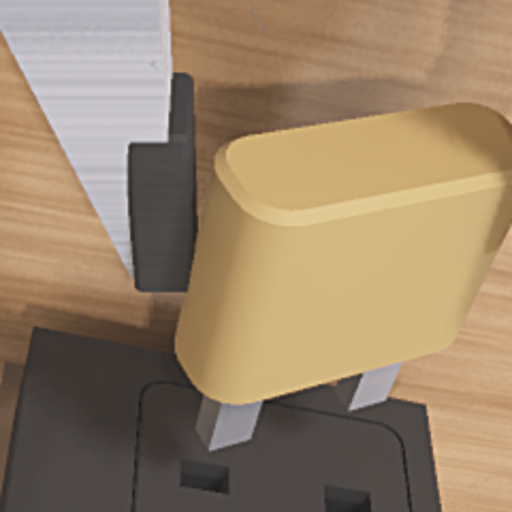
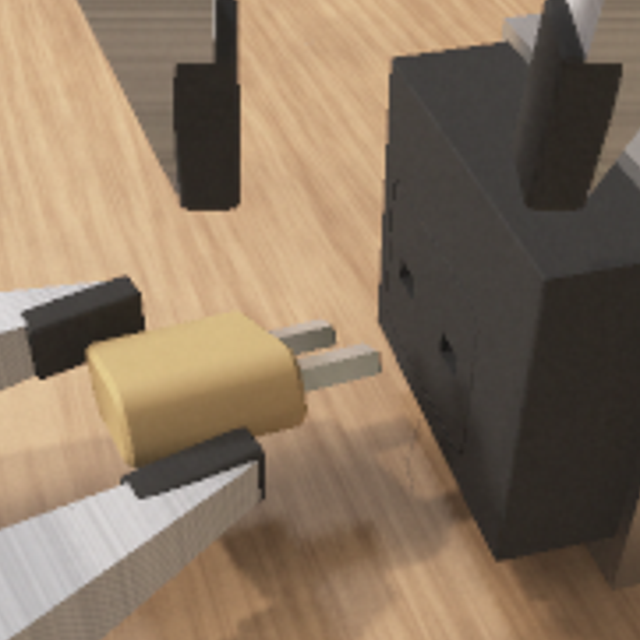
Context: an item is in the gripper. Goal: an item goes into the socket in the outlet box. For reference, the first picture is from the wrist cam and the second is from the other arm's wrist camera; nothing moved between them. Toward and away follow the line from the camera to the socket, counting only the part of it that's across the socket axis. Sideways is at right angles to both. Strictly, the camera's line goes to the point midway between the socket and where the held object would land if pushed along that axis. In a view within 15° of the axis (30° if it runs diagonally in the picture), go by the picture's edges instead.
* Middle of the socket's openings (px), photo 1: [277, 489]
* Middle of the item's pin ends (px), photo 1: [292, 416]
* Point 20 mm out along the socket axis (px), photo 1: [323, 402]
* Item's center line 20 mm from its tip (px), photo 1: [328, 314]
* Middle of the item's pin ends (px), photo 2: [351, 343]
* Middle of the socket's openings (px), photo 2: [426, 315]
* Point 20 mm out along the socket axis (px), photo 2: [319, 334]
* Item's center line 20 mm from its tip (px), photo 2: [244, 369]
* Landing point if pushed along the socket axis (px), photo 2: [431, 329]
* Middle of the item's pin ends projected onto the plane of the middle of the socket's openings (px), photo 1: [260, 479]
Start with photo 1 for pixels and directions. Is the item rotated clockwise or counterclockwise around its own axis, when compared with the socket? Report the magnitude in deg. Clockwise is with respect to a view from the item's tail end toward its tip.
Counterclockwise, 27°
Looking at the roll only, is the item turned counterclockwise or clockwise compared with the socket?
Counterclockwise
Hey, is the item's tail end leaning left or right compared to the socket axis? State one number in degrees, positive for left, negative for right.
+5
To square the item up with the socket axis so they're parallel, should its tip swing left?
Yes
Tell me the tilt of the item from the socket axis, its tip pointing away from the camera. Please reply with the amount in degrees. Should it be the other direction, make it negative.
+3
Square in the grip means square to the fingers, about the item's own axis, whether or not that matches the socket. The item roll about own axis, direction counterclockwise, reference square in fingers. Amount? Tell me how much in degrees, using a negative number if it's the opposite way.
+27
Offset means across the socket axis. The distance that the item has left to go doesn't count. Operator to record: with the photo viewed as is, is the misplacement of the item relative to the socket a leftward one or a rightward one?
Leftward
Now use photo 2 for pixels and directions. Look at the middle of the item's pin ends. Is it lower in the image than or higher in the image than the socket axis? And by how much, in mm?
Lower, 2.6 mm
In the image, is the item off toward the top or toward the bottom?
Bottom
